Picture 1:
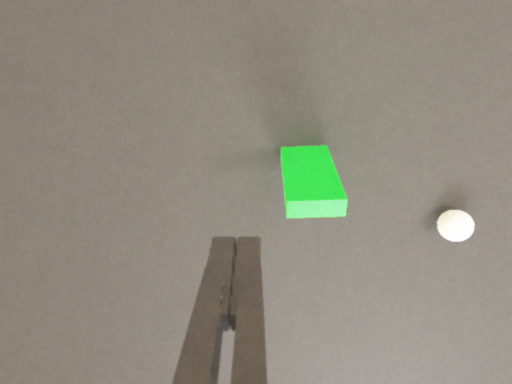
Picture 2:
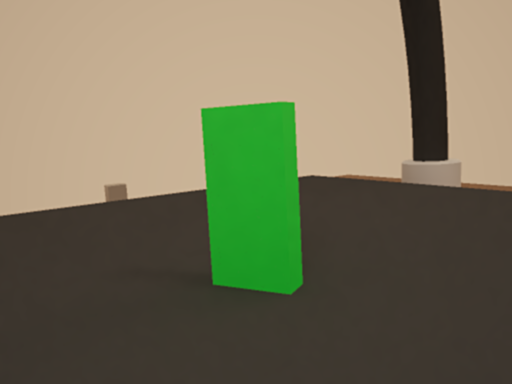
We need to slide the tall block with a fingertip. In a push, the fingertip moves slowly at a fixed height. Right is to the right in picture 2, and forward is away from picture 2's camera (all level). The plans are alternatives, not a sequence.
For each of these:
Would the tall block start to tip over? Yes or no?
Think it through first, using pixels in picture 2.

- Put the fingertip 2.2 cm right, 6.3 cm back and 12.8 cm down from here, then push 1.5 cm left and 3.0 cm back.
Center of mass: (252, 197)
Path: (269, 128) to (241, 130)
The push is 8.3 cm up, and the edge of the base is 0.8 cm past the center of mass.
Tipping takes table friction over about 0.1, and most tables have more.
Answer: Yes

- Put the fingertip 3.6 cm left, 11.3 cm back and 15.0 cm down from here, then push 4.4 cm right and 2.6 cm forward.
Center of mass: (252, 197)
Path: (152, 182) to (246, 171)
The push is 6.2 cm up, and the edge of the base is 1.0 cm past the center of mass.
Tipping takes table friction over about 0.2, and most tables have more.
Answer: Yes
